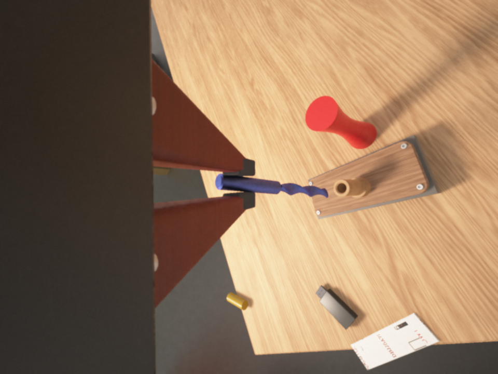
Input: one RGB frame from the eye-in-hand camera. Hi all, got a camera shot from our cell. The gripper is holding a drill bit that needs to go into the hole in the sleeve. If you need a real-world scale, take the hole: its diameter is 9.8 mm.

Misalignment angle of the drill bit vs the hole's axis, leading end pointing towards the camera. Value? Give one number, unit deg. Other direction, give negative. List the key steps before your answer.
Leading end at (325, 192)
50 mm back along its center line: (285, 188)
If it were straight, that would be at (284, 194)
The difference has a component of 1.3 px closer to the camera
At about 0.97 px/mm, that's 1.3 / 0.97 = 1.3 mm
Its back end leans asin(1.3 / 50) = 1° that way, so its leading end points farther from the camera
Final answer: -1
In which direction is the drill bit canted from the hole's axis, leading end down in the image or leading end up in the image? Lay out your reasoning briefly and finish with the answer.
Leading end at (325, 192)
50 mm back along its center line: (285, 188)
If it were straight, that would be at (284, 194)
The difference has a component of 6.2 px up in the image
At about 1.36 px/mm, that's 6.2 / 1.36 = 4.6 mm
Its back end leans asin(4.6 / 50) = 5° that way, so its leading end points down in the image
Final answer: down
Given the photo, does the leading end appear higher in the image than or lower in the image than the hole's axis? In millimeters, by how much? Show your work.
Leading end at (325, 192), hole at (341, 188)
Gap along the axis ≈ 26.7 mm
Pushed straight in, it lands at (342, 192)
Its miss has a component of 4.1 px down in the image
Scale that way ≈ 1.05 px/mm
Offset = 4.1 / 1.05 = 3.9 mm
Final answer: lower, 3.9 mm
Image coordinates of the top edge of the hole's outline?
(340, 182)
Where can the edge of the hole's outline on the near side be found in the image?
(345, 187)
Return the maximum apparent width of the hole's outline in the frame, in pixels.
10 px
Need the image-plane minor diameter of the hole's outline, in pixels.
9 px
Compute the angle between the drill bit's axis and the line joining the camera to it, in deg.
34°
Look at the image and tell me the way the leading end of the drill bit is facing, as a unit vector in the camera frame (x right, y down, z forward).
[0.80, 0.08, 0.59]
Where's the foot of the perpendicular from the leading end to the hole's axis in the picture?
(323, 188)
